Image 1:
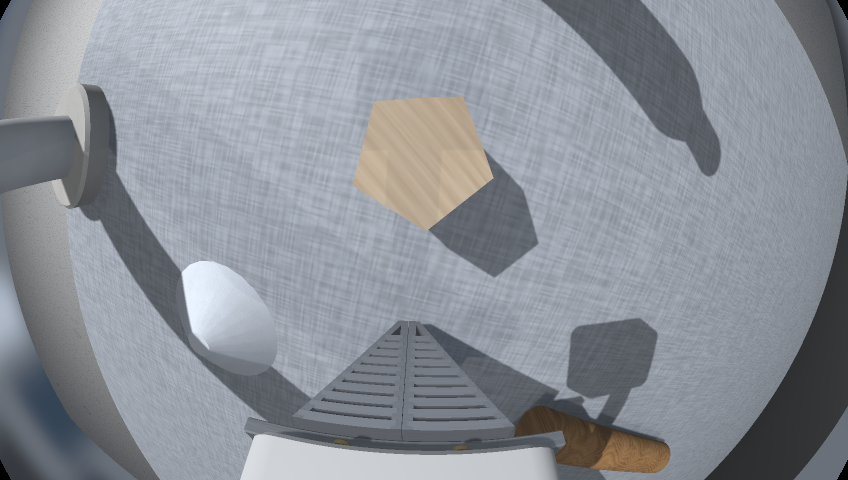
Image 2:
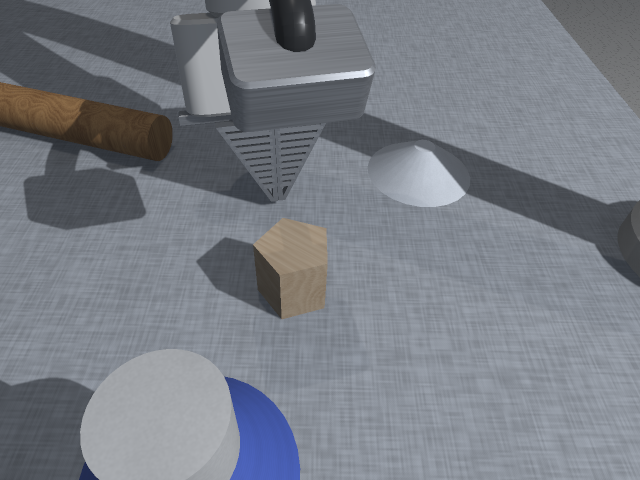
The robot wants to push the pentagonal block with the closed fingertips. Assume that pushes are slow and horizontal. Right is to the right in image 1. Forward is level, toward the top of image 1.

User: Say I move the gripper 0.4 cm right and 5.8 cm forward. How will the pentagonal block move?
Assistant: It slides along with almost no turn.

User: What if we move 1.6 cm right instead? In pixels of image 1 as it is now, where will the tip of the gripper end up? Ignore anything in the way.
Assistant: (444, 324)
